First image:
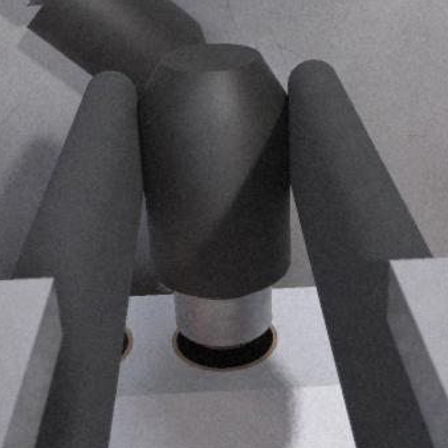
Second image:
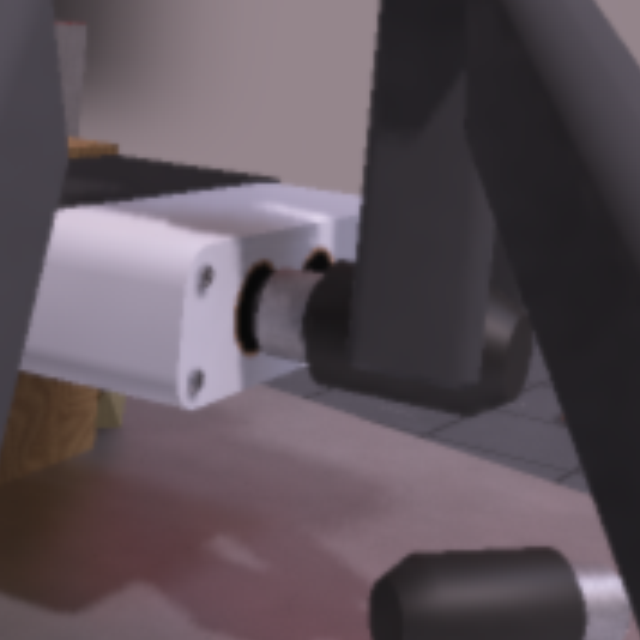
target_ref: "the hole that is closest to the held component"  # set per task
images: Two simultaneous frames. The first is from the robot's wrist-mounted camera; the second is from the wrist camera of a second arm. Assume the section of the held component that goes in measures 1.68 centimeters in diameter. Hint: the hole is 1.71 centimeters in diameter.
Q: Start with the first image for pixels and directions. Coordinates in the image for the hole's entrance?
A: (224, 338)

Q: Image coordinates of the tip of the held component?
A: (224, 329)

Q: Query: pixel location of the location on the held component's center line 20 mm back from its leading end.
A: (219, 228)

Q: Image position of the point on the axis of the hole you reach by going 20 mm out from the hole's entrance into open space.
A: (219, 238)

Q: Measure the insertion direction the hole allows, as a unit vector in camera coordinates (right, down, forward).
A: [0.05, 0.91, 0.40]

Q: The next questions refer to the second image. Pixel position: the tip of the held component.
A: (266, 309)

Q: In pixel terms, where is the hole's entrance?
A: (257, 308)

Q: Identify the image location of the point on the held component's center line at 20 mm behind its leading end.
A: (363, 328)

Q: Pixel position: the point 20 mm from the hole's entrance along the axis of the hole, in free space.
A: (353, 326)

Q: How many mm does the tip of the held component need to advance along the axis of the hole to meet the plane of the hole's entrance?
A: 2.0 mm

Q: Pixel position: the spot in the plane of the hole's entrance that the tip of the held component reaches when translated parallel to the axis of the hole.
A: (257, 307)

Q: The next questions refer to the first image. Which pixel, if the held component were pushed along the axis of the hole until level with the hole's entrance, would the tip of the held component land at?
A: (225, 338)

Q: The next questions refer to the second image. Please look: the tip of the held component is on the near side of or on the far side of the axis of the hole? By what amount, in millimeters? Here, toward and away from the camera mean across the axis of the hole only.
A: 0.1 mm to the near side

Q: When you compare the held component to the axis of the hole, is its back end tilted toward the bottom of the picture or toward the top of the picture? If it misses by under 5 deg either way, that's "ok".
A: ok
